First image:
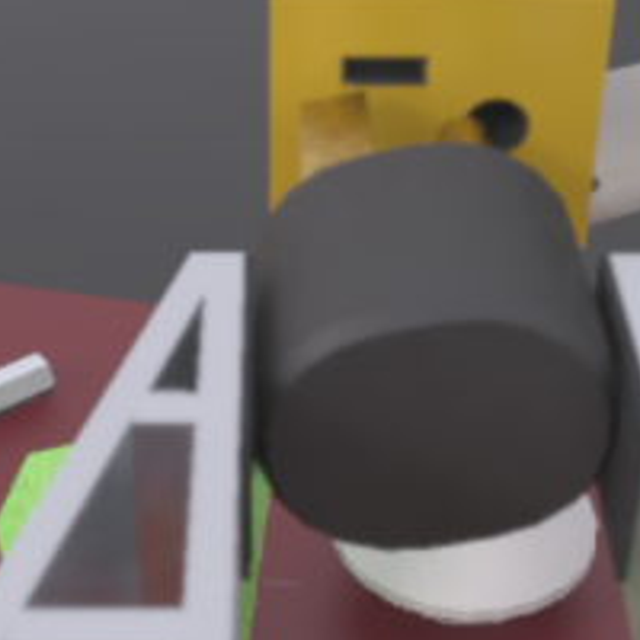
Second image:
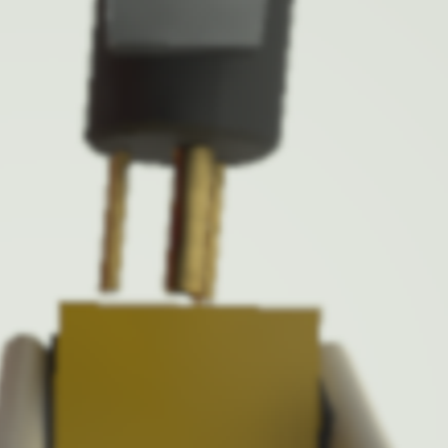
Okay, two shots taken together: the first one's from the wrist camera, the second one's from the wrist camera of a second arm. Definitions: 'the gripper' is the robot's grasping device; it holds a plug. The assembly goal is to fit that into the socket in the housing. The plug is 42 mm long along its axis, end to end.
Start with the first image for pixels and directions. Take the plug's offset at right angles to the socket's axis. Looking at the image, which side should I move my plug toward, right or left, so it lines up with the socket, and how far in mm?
Right, 4 mm
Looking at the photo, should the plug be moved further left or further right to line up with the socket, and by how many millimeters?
Further right, 4 mm
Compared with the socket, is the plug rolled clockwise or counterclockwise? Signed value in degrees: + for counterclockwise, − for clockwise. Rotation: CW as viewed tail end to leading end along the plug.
12.9
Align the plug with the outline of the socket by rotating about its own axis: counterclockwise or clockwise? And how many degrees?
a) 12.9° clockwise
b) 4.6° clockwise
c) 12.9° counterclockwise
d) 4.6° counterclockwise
a
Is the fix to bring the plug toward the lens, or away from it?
Toward the lens, 1 mm.
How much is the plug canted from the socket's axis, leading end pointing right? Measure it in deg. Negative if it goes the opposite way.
-0.8
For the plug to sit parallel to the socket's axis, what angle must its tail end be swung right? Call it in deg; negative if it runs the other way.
-0.8
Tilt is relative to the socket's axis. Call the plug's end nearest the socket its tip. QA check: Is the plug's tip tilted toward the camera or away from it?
The tip is tilted 2.9° away from the camera.
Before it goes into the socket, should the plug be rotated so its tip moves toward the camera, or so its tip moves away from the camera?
It should be rotated so its tip moves toward the camera.
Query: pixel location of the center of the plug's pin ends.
[399, 147]
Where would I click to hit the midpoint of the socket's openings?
[435, 126]
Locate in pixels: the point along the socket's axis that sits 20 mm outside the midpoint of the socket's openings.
[453, 255]
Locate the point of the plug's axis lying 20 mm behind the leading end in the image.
[415, 269]
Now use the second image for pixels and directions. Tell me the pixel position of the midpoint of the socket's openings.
[178, 309]
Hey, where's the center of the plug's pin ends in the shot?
[166, 297]
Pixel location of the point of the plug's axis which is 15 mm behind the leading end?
[177, 177]
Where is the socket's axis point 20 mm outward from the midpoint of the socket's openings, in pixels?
[183, 146]
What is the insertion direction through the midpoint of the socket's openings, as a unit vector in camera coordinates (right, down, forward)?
[-0.03, 1.00, 0.06]
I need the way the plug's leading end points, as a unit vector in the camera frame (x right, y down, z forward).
[-0.08, 0.99, 0.07]
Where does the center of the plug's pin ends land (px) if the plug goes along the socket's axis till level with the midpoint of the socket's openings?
[166, 310]
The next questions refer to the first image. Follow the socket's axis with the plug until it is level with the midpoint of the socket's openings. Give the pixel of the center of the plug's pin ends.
[398, 137]
